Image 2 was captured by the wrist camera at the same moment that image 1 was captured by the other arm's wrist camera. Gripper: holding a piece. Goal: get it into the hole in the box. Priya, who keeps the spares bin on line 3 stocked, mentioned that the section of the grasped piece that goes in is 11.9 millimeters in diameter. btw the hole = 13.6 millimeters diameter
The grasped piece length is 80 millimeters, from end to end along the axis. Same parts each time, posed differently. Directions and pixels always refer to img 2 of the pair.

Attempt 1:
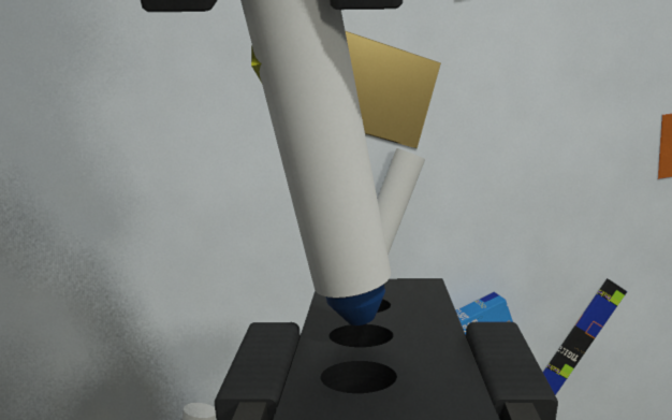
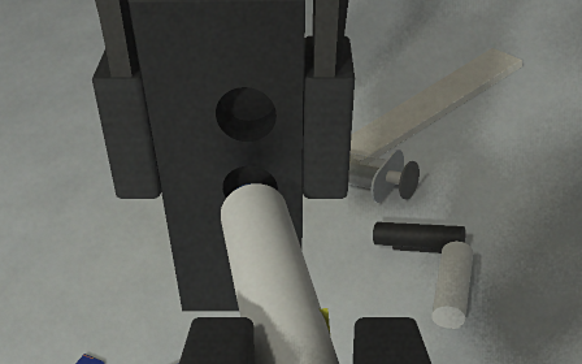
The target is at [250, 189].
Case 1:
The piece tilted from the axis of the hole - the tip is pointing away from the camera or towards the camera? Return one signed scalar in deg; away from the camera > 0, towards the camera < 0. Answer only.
8
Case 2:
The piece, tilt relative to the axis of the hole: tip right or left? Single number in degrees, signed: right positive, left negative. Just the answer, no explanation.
-10
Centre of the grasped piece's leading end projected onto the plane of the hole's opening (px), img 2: [249, 183]

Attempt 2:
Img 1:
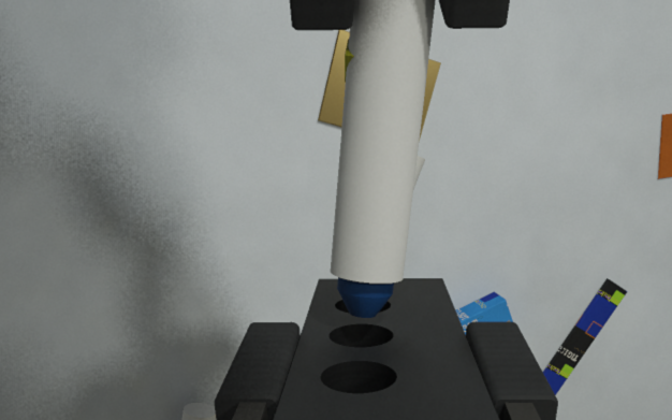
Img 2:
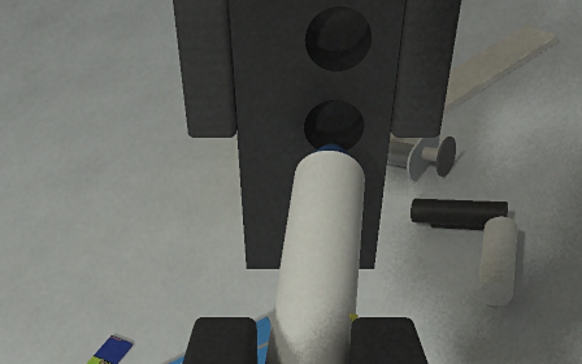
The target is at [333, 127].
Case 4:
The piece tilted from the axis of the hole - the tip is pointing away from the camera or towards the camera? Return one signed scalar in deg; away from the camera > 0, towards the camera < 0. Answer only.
-3
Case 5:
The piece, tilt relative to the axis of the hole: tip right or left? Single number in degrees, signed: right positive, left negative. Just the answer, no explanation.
6
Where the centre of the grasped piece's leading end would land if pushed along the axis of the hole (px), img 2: [331, 146]

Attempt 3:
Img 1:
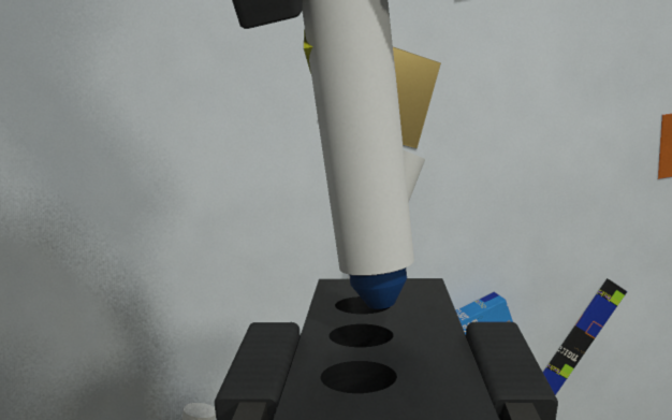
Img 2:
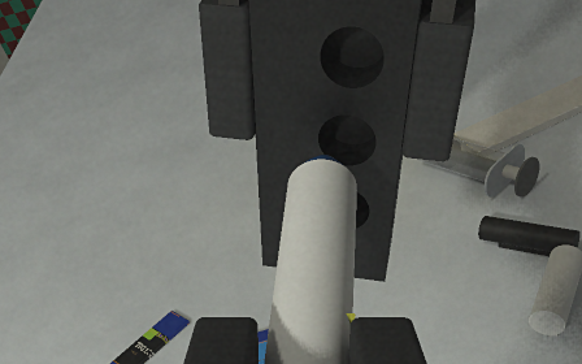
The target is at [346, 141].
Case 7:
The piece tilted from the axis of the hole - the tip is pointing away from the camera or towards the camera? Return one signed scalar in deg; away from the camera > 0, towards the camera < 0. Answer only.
1
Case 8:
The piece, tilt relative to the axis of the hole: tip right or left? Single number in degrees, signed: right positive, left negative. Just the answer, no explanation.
-7
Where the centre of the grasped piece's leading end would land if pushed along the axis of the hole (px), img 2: [328, 150]

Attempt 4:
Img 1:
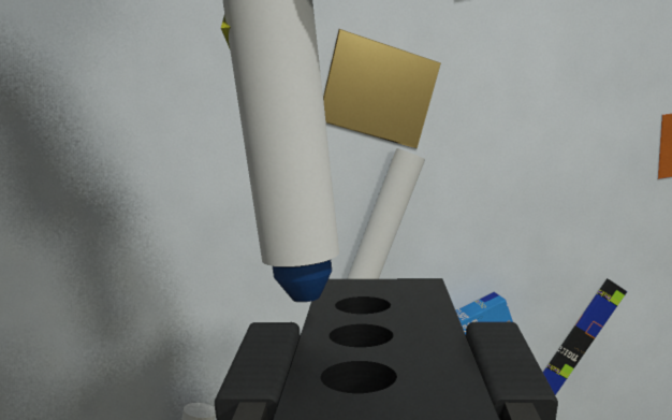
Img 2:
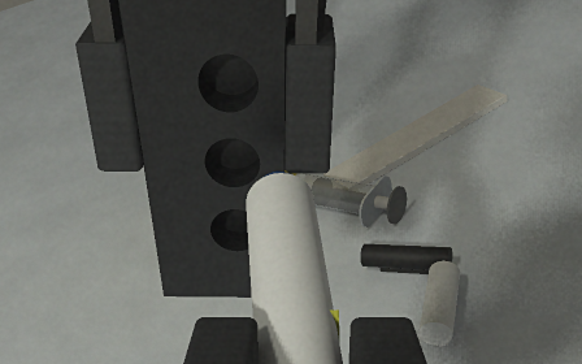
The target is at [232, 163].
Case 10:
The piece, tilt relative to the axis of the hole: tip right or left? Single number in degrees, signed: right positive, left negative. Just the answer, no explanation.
-5
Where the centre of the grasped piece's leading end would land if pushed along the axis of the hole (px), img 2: [278, 163]

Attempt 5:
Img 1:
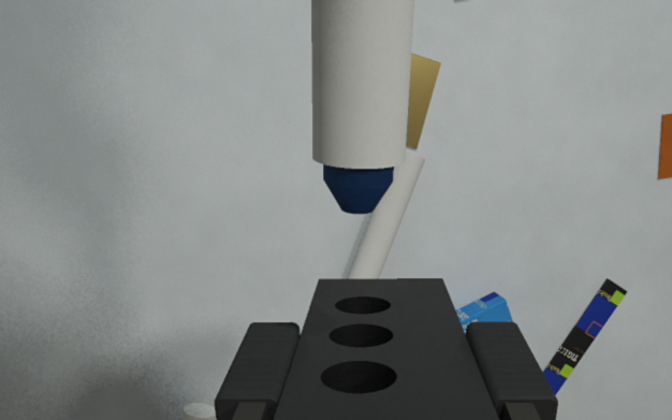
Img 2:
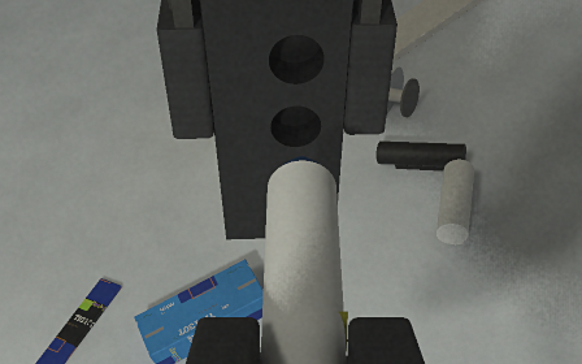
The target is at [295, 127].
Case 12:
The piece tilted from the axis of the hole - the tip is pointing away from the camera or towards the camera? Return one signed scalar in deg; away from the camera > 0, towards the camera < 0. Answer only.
7
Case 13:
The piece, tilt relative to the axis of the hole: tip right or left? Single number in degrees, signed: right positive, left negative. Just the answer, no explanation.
2
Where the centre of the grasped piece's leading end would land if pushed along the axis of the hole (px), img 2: [296, 89]
